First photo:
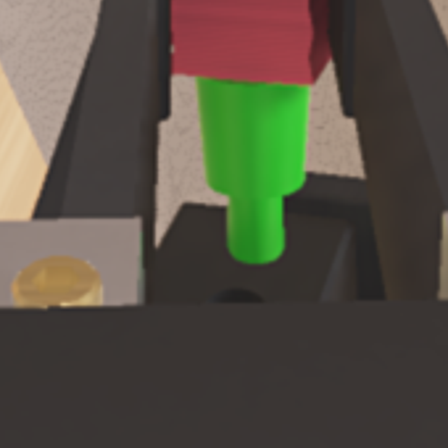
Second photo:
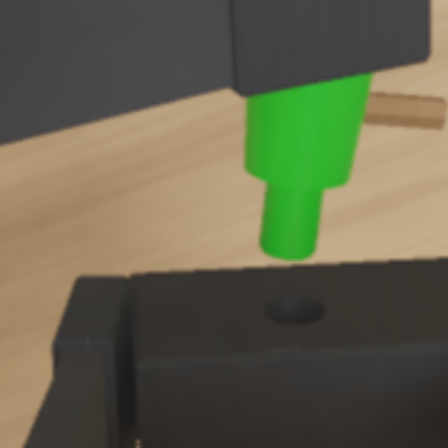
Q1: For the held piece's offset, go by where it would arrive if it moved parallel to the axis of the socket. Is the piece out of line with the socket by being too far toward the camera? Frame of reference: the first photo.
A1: Yes
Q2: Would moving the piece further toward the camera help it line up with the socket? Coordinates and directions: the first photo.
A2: No
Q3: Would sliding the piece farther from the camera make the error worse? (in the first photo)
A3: No
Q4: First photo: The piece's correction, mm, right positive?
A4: -2.8 mm
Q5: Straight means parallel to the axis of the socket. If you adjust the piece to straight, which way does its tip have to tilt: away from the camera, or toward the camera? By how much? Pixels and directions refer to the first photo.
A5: Away from the camera, 6 degrees
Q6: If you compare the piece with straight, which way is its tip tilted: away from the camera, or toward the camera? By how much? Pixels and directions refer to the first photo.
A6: Toward the camera, 6 degrees
